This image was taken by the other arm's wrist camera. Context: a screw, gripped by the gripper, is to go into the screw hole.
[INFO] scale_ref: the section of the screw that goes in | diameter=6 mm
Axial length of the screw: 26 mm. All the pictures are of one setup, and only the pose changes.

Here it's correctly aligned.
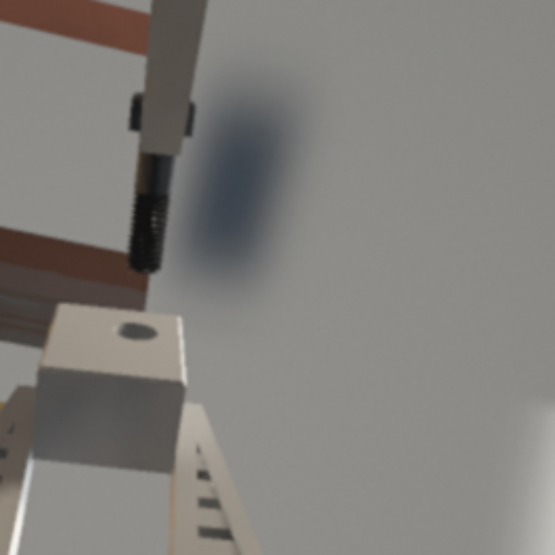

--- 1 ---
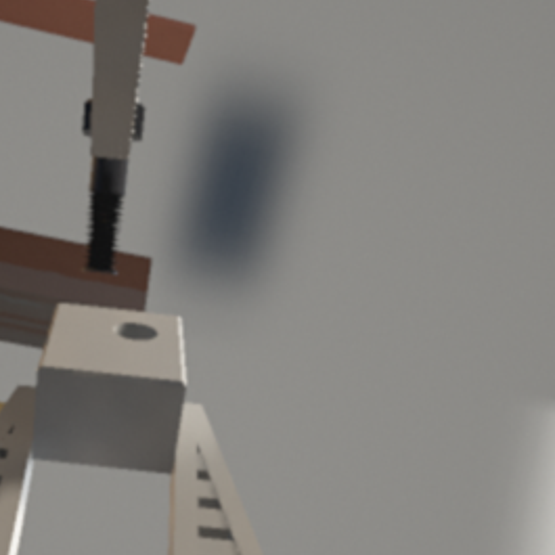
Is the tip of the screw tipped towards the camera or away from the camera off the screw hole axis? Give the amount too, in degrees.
17.9° towards
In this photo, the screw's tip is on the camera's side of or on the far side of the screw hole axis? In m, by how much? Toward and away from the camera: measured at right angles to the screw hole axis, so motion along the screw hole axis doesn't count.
0.0003 m to the far side
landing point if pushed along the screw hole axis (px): (94, 326)

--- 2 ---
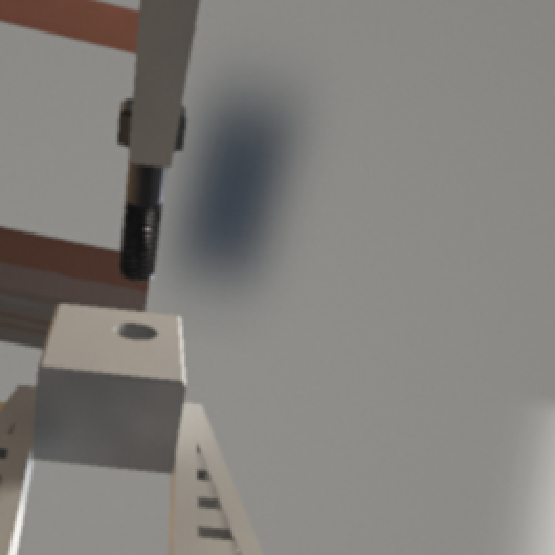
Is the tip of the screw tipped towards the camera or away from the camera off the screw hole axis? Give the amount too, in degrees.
9.3° away
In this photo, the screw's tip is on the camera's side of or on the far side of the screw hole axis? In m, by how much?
0.0013 m to the camera's side
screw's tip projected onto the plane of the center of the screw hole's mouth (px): (129, 333)

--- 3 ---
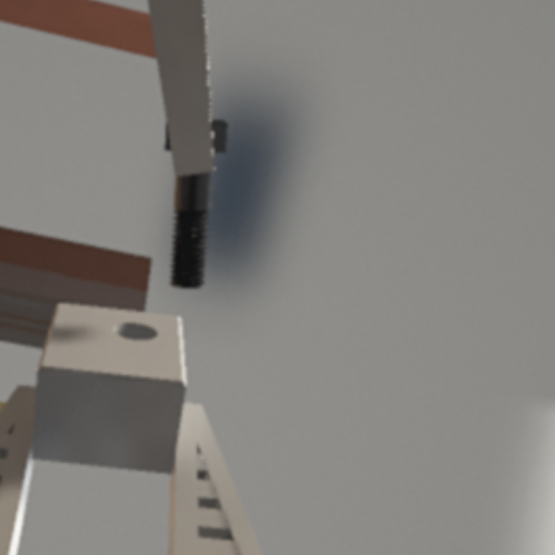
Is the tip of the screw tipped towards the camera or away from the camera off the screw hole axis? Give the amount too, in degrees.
7.0° towards
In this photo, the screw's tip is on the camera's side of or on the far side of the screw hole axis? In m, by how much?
0.0034 m to the far side
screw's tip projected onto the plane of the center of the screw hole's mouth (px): (180, 329)

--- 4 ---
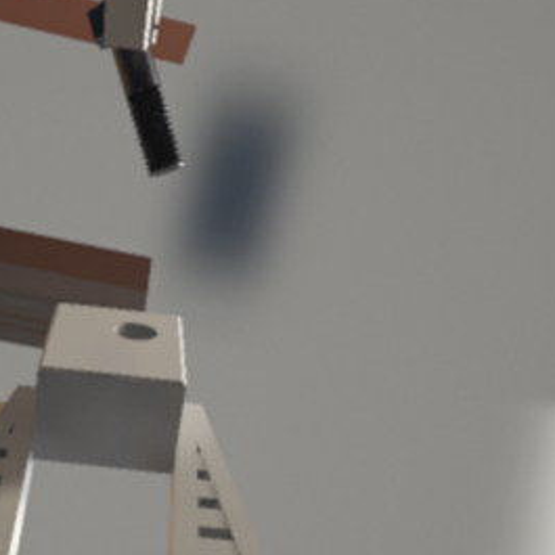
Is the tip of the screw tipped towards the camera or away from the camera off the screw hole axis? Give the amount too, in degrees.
20.3° towards
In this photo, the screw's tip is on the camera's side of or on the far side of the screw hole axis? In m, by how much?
0.0037 m to the far side
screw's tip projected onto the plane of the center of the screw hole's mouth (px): (146, 324)

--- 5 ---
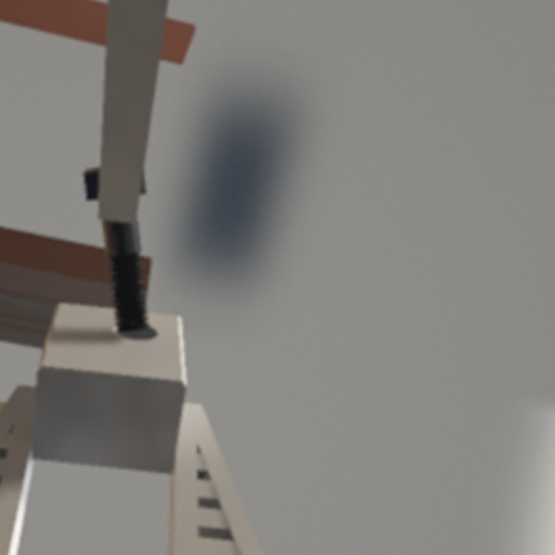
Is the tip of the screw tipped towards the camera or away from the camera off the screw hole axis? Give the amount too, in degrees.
14.2° towards
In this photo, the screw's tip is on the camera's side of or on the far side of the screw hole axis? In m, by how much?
0.0021 m to the camera's side
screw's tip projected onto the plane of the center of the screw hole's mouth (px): (132, 335)

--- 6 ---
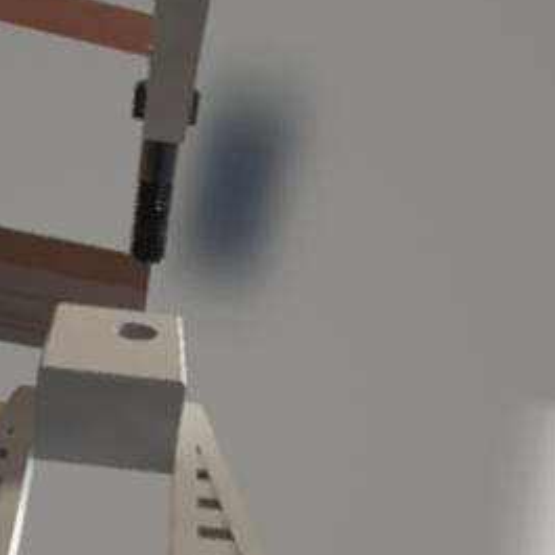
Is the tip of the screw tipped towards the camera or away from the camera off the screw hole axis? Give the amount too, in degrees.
0.1° towards
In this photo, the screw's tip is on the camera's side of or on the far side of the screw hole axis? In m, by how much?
0.0002 m to the far side
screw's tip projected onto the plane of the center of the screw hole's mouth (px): (137, 331)

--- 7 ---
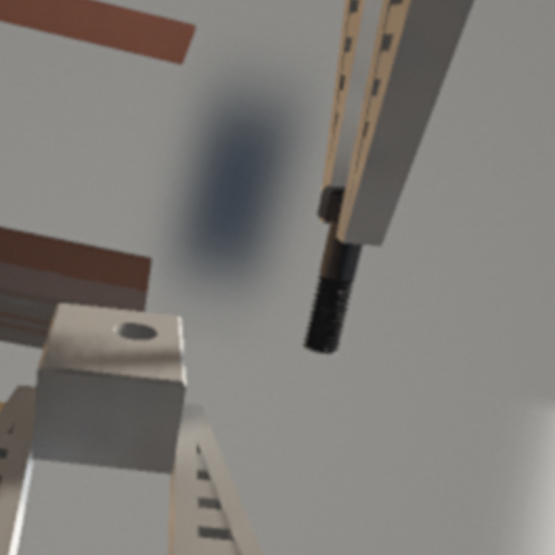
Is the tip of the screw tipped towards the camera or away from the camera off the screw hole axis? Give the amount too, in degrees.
6.2° towards
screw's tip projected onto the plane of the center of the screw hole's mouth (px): (319, 351)
